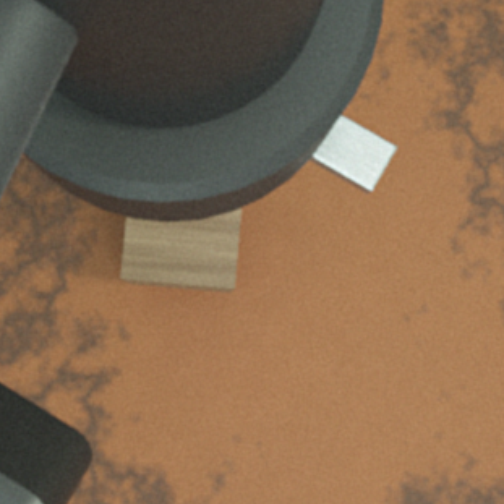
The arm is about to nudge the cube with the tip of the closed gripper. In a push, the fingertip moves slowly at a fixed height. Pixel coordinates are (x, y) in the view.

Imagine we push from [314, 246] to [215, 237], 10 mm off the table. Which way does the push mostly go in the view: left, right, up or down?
left

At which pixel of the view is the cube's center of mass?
[184, 233]

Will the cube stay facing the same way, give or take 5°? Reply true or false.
true
